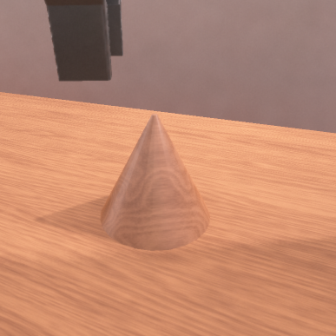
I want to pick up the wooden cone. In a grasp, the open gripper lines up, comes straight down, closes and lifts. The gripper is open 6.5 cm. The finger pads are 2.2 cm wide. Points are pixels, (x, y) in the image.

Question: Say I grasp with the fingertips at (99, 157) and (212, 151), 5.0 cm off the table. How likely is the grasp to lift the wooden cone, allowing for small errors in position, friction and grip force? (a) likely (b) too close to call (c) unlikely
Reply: b
